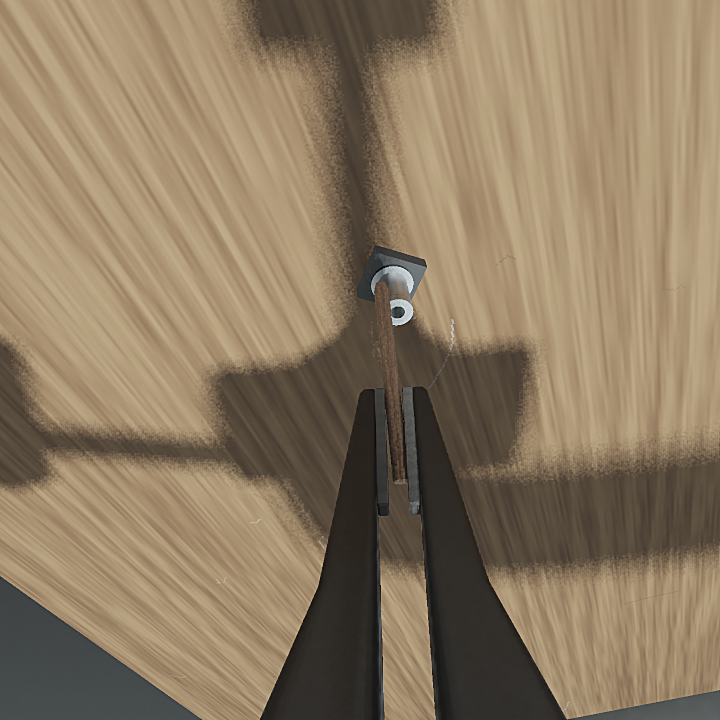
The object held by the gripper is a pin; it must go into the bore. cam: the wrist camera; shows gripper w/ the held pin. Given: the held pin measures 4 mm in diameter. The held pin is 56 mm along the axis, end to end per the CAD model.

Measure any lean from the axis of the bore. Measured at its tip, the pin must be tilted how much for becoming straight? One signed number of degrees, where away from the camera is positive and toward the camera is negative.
+21.7°
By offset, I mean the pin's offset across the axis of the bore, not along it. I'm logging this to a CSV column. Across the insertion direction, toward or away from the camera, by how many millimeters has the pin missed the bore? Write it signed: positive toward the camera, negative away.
11.8
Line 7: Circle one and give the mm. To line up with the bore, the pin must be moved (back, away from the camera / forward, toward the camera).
Back, away from the camera, 11.8 mm
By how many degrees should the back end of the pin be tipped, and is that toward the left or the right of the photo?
3.1°, toward the right.
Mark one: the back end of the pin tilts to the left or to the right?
left
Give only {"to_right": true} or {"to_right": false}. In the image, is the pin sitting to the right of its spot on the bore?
{"to_right": false}
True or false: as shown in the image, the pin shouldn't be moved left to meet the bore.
True
